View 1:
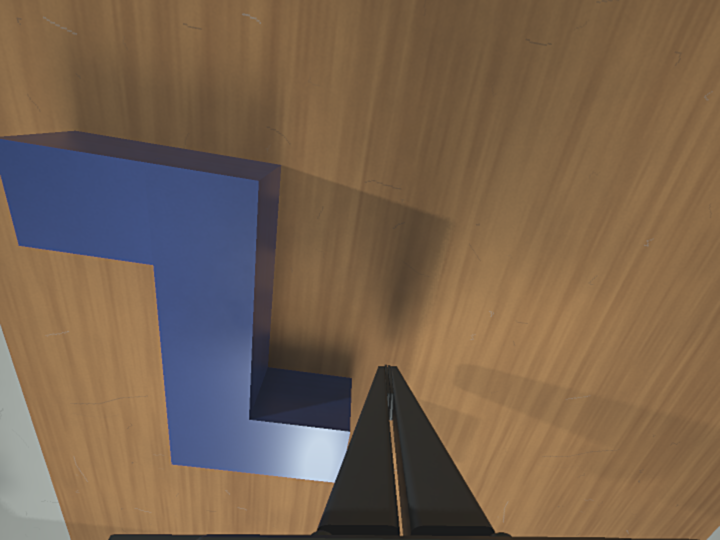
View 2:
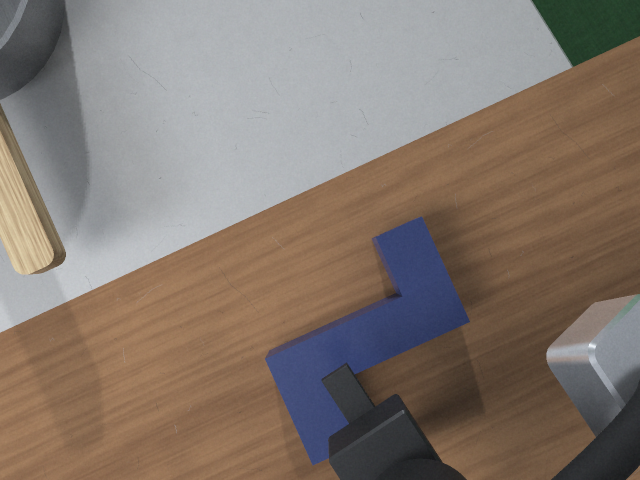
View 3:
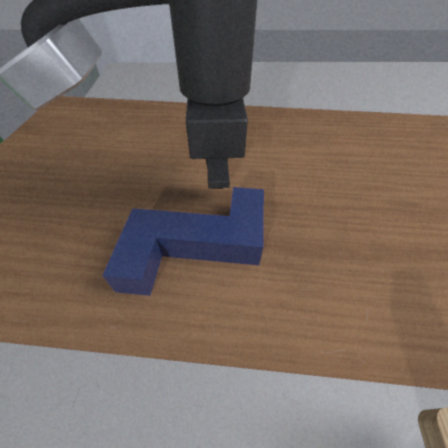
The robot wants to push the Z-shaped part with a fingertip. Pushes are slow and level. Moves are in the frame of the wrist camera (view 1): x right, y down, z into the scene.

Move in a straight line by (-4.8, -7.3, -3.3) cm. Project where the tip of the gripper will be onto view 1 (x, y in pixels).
(218, 144)

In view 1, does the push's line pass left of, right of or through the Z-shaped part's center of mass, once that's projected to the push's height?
Right of it

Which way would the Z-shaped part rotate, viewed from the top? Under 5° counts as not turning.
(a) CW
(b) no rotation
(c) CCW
c

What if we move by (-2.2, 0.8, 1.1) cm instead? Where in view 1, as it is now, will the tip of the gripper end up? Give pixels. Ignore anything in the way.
(329, 387)
